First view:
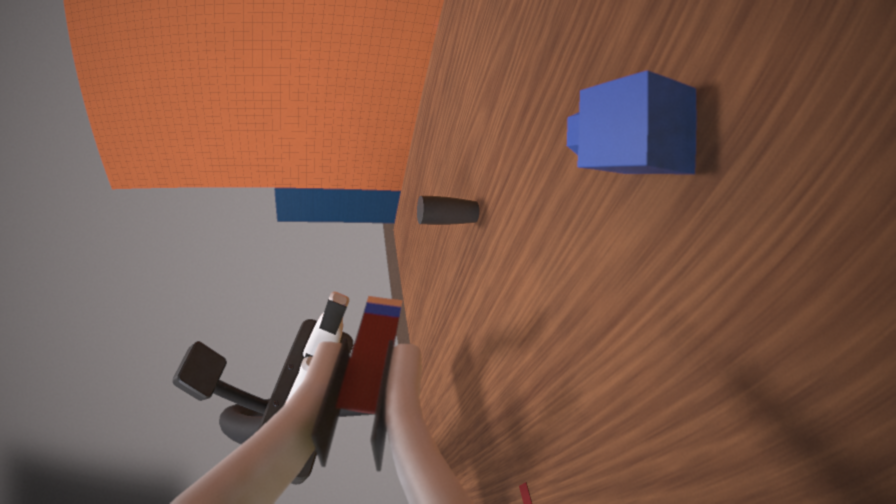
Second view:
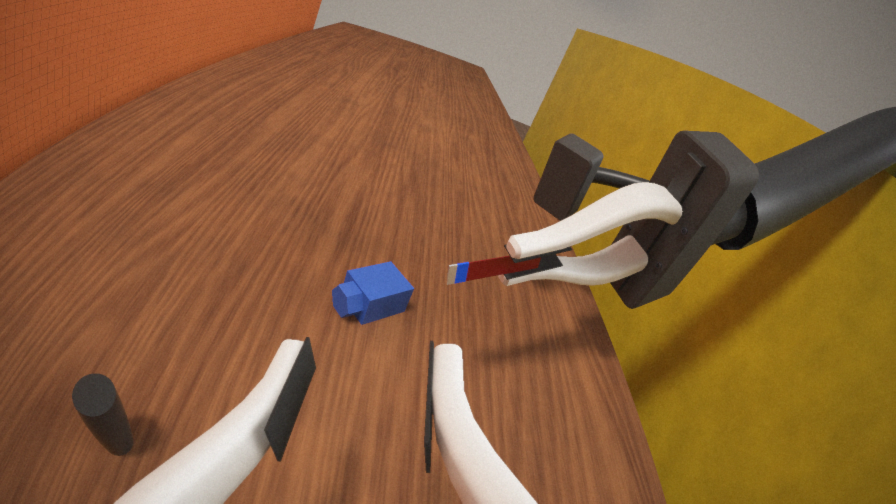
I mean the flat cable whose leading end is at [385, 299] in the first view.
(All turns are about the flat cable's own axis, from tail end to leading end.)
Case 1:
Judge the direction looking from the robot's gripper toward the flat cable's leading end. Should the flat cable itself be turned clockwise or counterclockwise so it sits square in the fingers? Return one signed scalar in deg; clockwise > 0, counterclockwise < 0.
-8.4
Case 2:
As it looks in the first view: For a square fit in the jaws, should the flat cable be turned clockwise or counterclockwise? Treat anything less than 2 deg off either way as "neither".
counterclockwise
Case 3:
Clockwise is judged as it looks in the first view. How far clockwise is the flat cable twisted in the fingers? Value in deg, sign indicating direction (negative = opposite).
8.4
